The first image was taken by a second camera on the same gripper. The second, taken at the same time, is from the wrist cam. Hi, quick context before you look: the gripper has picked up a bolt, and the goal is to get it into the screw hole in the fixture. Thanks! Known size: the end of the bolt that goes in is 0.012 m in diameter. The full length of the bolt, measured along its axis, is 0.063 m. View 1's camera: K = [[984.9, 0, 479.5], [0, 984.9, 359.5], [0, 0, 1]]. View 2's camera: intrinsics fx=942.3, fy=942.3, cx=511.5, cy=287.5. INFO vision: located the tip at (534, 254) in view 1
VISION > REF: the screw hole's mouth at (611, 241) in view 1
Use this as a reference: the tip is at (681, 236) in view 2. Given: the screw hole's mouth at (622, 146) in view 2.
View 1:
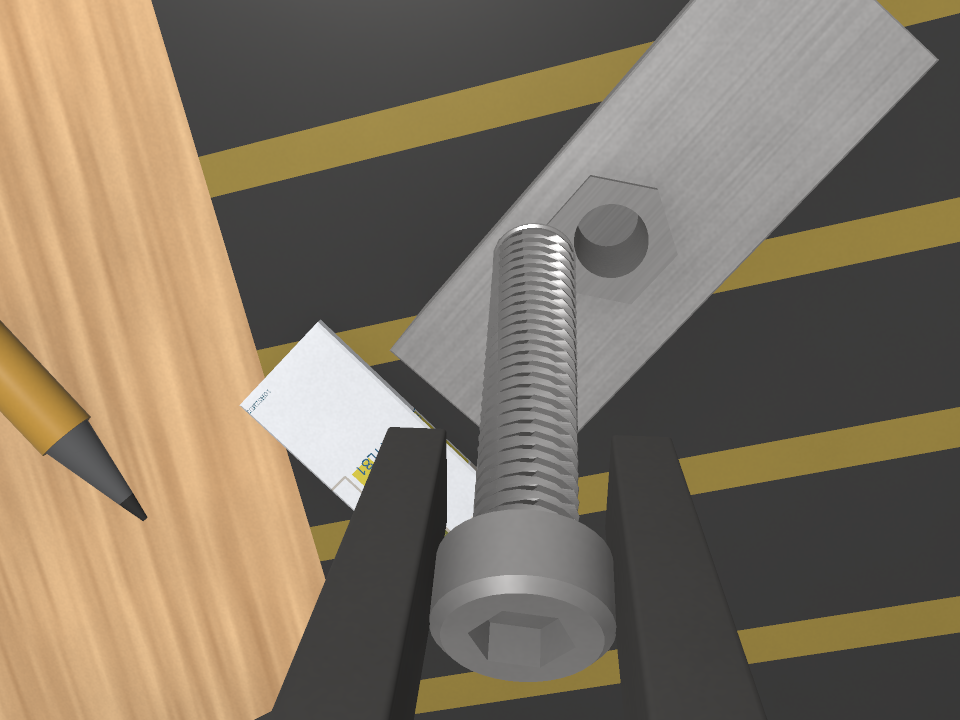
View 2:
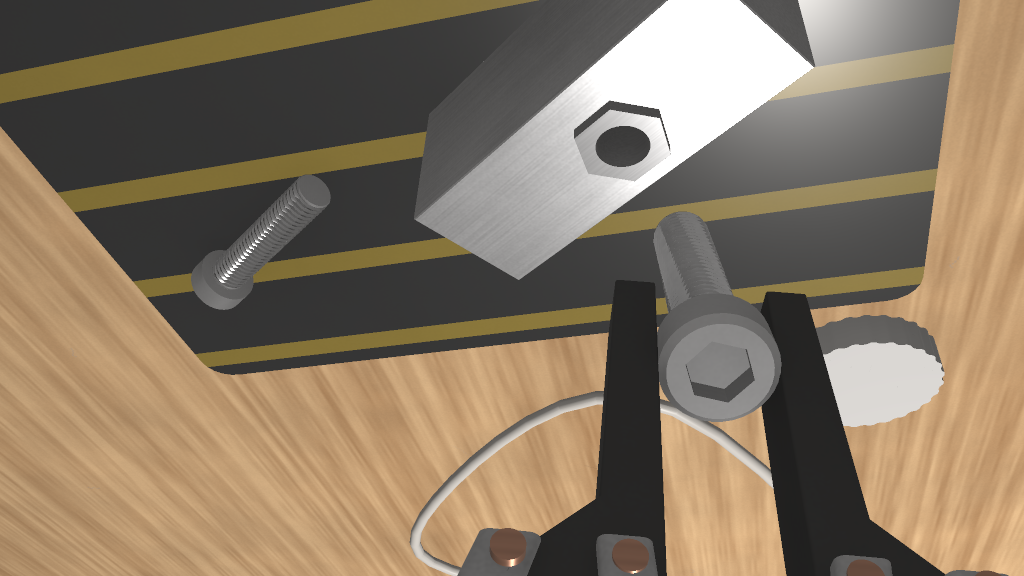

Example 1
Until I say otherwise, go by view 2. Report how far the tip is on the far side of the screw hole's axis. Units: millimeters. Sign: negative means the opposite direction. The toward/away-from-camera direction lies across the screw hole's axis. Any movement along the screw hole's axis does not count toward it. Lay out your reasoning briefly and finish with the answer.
Tip at (681, 236), screw hole at (622, 146)
Gap along the axis ≈ 26.2 mm
Pushed straight in, it lands at (672, 153)
Its miss has a component of 11.1 px farther from the camera
Scale that way ≈ 3.24 px/mm
Offset = 11.1 / 3.24 = 3.4 mm
Final answer: 3.4
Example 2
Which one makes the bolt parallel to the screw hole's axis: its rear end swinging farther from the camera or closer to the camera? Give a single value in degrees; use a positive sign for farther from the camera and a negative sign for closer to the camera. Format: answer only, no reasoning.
28
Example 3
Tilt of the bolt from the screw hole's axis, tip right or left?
left
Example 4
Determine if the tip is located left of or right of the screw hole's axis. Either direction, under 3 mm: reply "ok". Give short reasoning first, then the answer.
Tip at (681, 236), screw hole at (622, 146)
Gap along the axis ≈ 26.2 mm
Pushed straight in, it lands at (672, 153)
Its miss has a component of 49.3 px right
Scale that way ≈ 4.4 px/mm
Offset = 49.3 / 4.4 = 11.2 mm
Final answer: right
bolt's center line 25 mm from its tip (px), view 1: (530, 374)
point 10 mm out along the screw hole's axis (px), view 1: (612, 250)
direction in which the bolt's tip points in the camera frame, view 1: [0.06, -0.68, 0.73]
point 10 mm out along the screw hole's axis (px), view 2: (624, 177)
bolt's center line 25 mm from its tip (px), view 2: (693, 280)
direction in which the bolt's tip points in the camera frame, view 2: [0.07, -0.38, 0.92]
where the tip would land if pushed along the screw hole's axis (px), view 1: (542, 231)
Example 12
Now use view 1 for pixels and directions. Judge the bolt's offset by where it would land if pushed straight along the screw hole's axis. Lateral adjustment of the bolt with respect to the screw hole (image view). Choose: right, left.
Right
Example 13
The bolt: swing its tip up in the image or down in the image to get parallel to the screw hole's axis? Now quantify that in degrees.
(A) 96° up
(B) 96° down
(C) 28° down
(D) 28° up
C
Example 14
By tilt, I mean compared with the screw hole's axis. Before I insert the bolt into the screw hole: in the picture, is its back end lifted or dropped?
Dropped
